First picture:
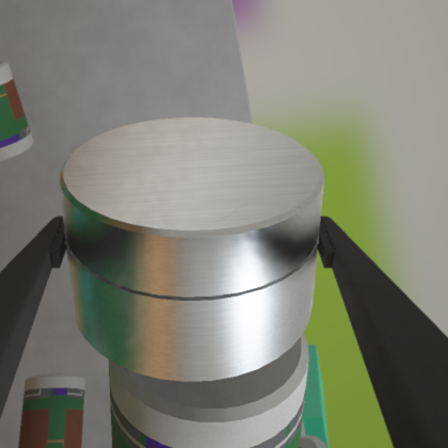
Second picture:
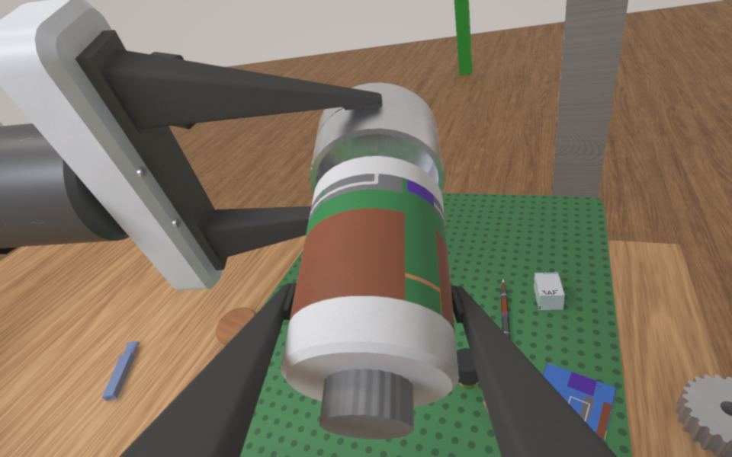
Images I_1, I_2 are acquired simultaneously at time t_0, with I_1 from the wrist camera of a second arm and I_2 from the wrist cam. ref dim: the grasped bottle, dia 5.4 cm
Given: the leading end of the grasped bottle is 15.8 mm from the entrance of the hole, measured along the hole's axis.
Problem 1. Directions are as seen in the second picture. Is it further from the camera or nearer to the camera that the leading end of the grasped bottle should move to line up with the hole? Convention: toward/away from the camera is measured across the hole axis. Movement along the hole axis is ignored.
Further

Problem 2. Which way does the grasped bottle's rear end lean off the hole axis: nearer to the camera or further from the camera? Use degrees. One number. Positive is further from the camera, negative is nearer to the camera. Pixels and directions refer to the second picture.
1

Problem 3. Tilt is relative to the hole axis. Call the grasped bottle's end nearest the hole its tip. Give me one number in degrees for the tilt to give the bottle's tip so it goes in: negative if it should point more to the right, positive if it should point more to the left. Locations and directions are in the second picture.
+2°
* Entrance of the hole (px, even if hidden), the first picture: [192, 288]
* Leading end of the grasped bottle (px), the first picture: [208, 334]
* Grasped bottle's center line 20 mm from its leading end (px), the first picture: [206, 391]
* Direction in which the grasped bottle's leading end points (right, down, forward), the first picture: [0.02, -0.94, -0.34]
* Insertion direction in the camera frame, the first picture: [0.00, -0.93, -0.37]
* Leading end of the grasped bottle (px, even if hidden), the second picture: [377, 202]
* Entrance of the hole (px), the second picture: [376, 184]
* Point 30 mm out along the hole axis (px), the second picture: [376, 234]
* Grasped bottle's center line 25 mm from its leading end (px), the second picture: [375, 249]
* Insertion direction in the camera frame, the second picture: [0.02, -0.76, 0.65]
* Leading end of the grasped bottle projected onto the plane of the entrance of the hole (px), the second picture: [377, 177]
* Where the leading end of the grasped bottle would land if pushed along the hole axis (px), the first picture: [208, 286]
